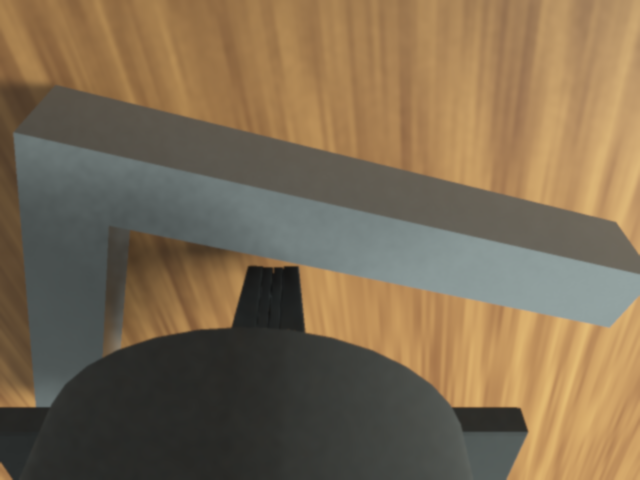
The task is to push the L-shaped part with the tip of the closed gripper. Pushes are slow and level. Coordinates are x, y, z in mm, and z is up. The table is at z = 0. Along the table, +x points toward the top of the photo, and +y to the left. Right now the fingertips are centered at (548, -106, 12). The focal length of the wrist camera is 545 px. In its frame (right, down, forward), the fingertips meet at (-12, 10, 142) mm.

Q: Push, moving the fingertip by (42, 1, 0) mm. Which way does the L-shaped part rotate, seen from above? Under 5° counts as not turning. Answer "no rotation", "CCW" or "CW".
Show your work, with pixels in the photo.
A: The push goes from (274, 278) to (258, 136).
In the photo, it goes mostly up.
The center of mass is at (232, 263).
The push's line passes right of the center of mass.
Pushing up, right of the center of mass, turns it counterclockwise.
Answer: CCW

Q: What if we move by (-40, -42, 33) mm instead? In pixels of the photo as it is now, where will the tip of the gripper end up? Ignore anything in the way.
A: (434, 474)
